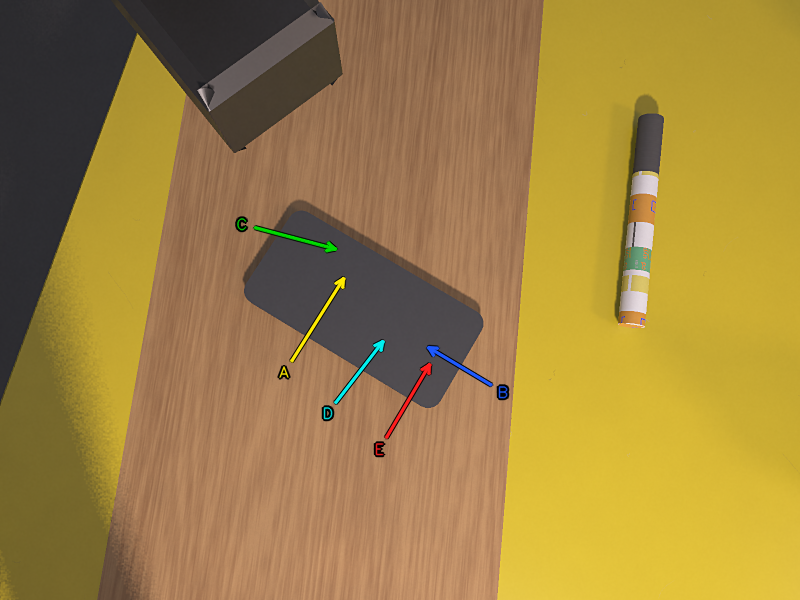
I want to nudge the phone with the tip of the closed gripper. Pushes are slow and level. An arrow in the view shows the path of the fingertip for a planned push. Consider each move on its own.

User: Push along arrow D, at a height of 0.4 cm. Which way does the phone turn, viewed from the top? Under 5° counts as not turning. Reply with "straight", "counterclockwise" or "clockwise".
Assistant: counterclockwise

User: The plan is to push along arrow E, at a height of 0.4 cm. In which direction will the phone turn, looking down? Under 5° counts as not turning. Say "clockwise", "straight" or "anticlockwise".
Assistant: anticlockwise
